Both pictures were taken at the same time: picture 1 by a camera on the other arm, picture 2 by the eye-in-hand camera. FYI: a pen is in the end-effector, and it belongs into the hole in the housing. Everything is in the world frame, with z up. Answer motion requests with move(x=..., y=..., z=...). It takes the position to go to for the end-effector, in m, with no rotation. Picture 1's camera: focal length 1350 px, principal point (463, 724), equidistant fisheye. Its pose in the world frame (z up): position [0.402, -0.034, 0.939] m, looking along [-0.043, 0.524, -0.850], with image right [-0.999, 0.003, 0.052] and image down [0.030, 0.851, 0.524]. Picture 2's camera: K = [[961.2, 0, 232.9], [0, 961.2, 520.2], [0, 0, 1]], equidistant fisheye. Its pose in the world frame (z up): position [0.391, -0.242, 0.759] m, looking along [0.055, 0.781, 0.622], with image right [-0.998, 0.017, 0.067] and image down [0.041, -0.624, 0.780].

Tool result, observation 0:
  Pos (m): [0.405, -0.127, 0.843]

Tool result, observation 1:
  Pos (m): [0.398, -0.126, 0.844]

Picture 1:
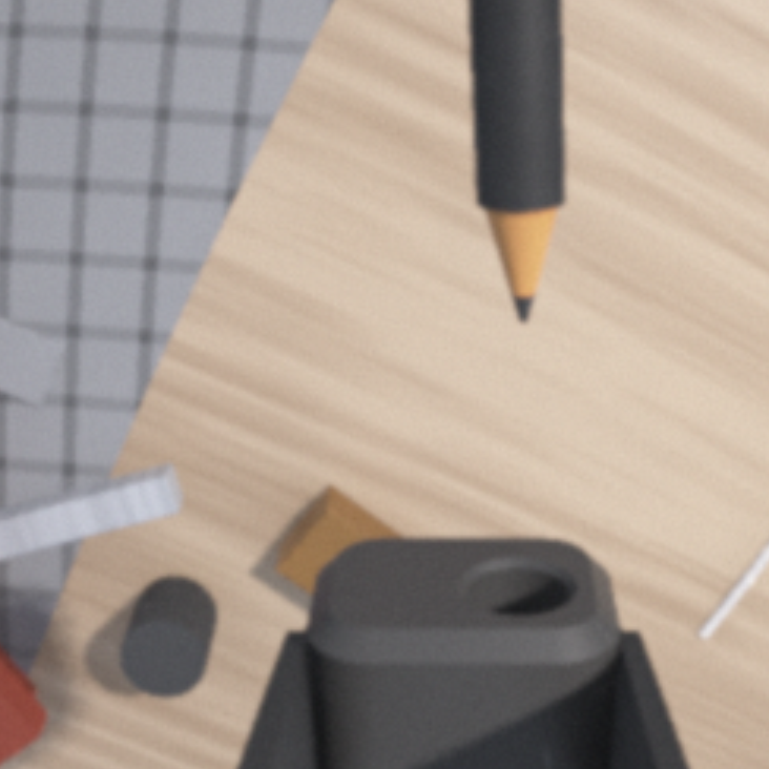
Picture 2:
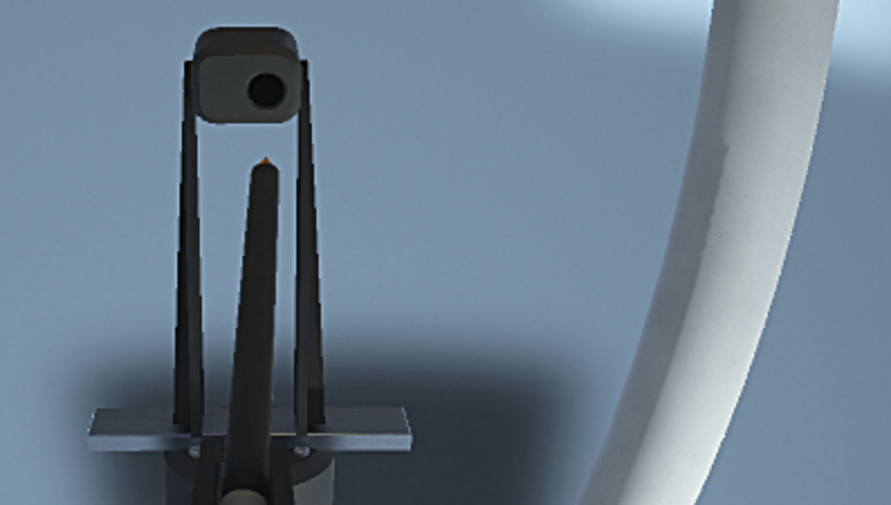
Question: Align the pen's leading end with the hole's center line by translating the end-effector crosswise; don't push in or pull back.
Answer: move(x=0.397, y=-0.127, z=0.835)
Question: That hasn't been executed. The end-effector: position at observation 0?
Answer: [0.405, -0.127, 0.843]
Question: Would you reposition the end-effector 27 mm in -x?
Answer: move(x=0.371, y=-0.126, z=0.844)
